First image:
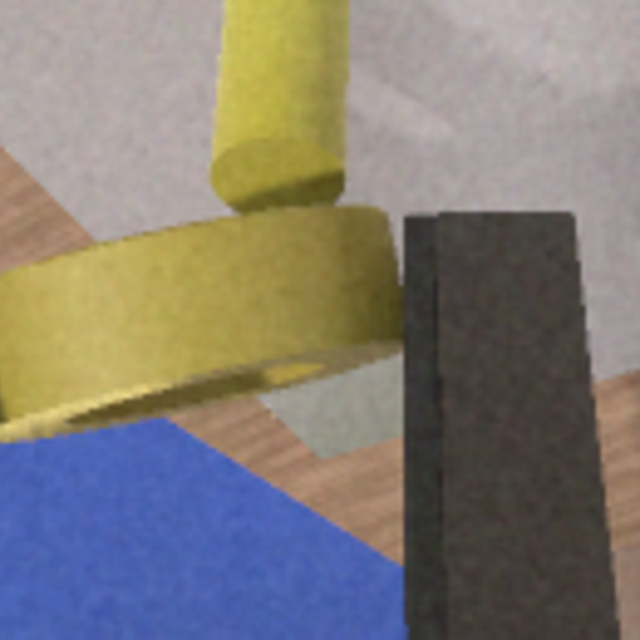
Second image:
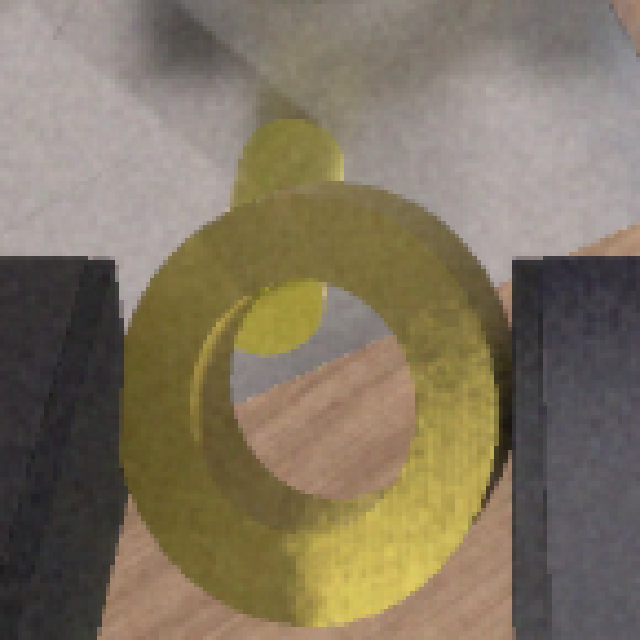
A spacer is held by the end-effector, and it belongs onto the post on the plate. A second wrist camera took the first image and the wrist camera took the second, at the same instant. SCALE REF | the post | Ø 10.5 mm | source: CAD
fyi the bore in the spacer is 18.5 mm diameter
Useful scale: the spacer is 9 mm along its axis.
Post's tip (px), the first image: (277, 179)
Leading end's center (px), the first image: (177, 258)
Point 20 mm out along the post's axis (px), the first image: (263, 434)
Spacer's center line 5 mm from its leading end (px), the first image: (187, 331)
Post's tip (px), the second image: (264, 303)
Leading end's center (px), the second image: (335, 378)
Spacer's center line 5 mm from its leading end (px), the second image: (317, 393)
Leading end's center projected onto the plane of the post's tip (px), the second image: (343, 317)
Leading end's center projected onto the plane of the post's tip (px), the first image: (186, 167)
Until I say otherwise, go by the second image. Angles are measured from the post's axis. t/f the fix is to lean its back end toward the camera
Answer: false
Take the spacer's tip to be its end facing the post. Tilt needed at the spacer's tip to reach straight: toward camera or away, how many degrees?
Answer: Toward, 25°
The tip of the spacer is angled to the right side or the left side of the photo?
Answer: It is angled to the right side.
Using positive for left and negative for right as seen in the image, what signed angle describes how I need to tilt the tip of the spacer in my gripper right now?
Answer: 16°
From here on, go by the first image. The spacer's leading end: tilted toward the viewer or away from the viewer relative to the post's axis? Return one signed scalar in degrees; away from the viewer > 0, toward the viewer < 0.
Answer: -26
